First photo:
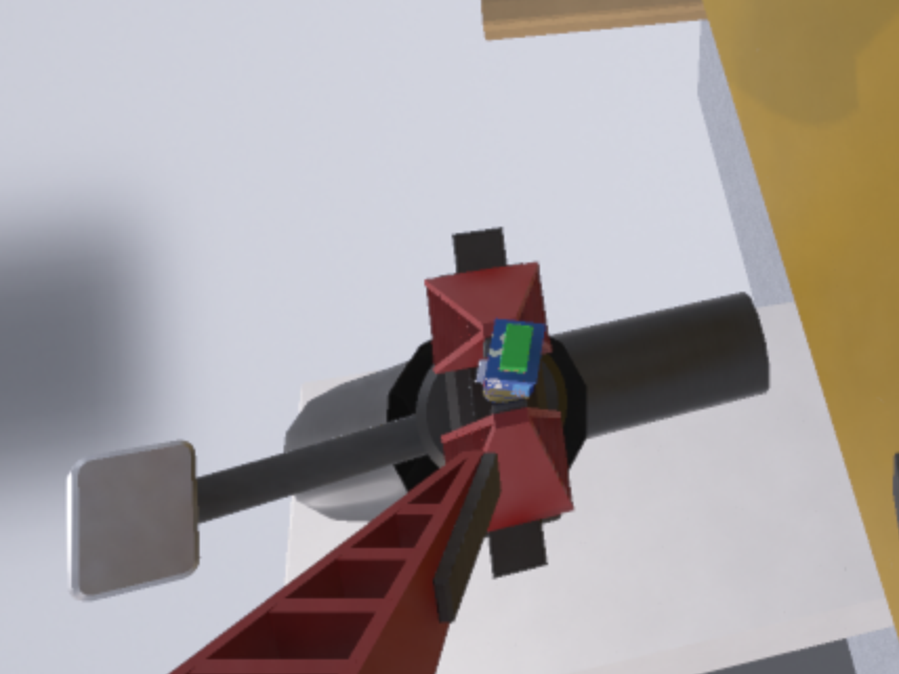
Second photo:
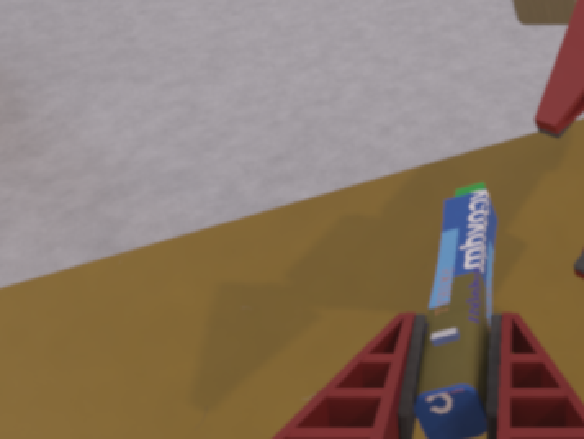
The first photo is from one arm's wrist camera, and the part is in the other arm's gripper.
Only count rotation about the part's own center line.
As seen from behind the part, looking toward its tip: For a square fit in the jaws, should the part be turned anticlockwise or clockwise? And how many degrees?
17° clockwise
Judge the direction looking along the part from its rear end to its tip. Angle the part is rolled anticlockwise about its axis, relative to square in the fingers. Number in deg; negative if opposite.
+17
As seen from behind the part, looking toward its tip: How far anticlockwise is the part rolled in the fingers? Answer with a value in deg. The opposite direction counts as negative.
+17
